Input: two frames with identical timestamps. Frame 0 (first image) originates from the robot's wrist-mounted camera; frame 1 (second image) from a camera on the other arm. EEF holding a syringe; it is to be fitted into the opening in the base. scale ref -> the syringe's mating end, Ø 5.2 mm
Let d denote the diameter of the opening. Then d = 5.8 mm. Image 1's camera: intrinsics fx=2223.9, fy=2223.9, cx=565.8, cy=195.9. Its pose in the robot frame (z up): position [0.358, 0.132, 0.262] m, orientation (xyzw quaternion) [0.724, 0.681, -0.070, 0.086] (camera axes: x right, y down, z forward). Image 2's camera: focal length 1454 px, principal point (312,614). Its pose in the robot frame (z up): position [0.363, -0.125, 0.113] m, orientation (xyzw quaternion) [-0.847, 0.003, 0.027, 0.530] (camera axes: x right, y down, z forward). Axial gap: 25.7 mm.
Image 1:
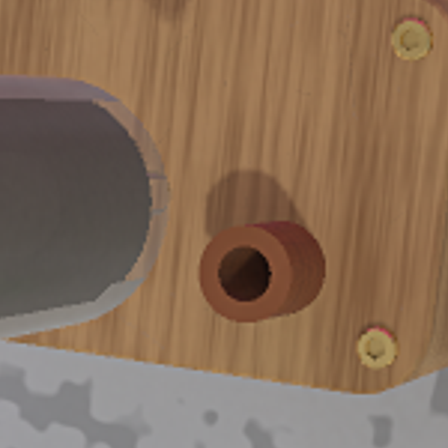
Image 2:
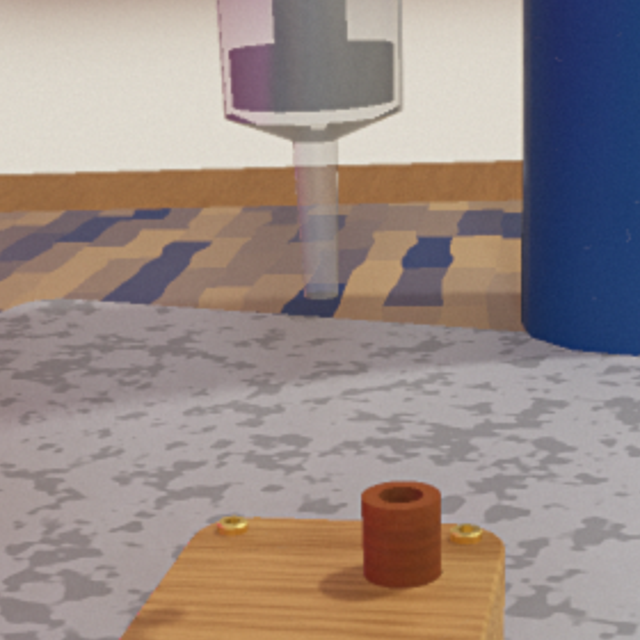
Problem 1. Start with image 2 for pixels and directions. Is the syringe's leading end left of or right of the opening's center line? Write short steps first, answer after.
Tip at (321,295), opening at (400,494)
Gap along the axis ≈ 25.7 mm
Pushed straight in, it lands at (330,494)
Its miss has a component of 70.0 px left
Scale that way ≈ 7.82 px/mm
Offset = 70.0 / 7.82 = 9.0 mm
Answer: Left

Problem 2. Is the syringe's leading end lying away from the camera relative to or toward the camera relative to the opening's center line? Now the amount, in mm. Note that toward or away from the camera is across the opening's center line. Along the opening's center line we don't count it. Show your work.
Image 2: tip at (321,295), opening at (400,494)
Image 1: tip at (150,193), opening at (244,274)
Let g be the gap along the axis, d the offset away from image 2's camera, and s the offset to the right in image 2
s ≈ -8.9 mm
In image 2 it looks 24.3 mm out along the axis: 0.93 g + 0.36 d + 0.01 s = 24.3
In image 1 it looks 7.2 mm out along the axis: 0.36 g - 0.93 d + 0.1 s = 7.2
Solving: g = 25.7 mm, d = 1.3 mm
Answer: 1.3 mm away

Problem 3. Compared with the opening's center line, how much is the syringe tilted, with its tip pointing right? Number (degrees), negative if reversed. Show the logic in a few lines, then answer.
Tip at (321,295)
30 mm back along its center line: (310,28)
If it were straight, that would be at (309,28)
The difference has a component of 0.8 px right
At about 8.93 px/mm, that's 0.8 / 8.93 = 0.1 mm
Its rear end leans asin(0.1 / 30) = 0° that way
Answer: 0

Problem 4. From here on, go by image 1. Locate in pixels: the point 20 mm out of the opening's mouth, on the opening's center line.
(168,287)

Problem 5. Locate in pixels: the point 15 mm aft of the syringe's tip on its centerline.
(81,199)

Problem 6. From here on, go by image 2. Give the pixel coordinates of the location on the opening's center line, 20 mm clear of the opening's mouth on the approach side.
(397,341)

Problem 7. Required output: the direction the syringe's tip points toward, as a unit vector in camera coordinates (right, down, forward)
[0.05, 0.90, 0.43]

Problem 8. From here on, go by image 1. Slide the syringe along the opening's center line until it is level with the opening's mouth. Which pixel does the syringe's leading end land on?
(250,186)
